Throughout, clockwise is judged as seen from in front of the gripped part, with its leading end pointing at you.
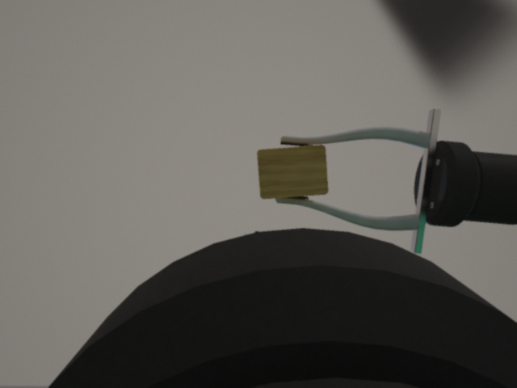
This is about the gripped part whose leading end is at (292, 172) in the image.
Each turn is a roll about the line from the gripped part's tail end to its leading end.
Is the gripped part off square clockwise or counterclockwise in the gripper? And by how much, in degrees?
Counterclockwise, 9°
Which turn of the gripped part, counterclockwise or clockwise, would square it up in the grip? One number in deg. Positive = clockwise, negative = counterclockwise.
9
